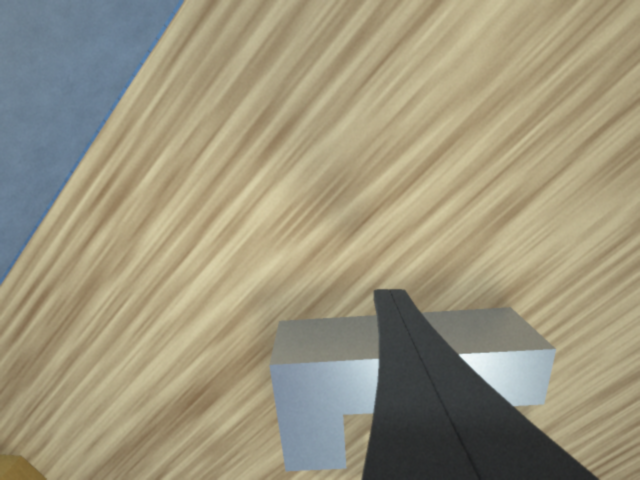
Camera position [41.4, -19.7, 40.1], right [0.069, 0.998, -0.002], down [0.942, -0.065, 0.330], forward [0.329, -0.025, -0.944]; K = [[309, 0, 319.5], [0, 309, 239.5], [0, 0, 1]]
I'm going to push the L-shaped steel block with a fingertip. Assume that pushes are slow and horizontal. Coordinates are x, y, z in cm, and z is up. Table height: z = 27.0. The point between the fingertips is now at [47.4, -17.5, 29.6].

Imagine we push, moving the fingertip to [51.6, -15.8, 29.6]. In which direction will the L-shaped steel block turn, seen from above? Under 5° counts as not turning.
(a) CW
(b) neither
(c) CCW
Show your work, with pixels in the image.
The push goes from [388, 292] to [427, 379].
In the image, it goes mostly down.
The center of mass is at [380, 372]. Projected to the push's height, it's at [384, 391].
The push's line passes right of the center of mass.
Pushing down, right of the center of mass, turns it clockwise.
Answer: a
